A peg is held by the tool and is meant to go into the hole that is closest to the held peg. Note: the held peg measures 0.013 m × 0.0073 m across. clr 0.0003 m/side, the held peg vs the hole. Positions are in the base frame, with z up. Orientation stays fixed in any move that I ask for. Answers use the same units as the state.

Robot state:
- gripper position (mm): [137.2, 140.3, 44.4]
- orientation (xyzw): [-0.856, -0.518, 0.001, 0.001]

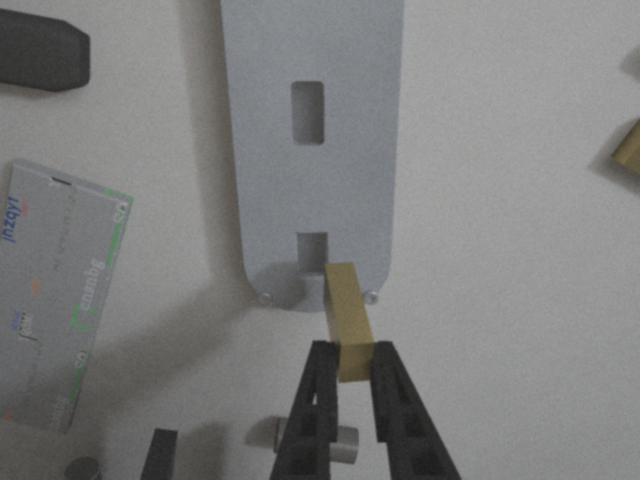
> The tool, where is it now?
[137.2, 140.3, 44.4]

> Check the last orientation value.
[-0.856, -0.518, 0.001, 0.001]
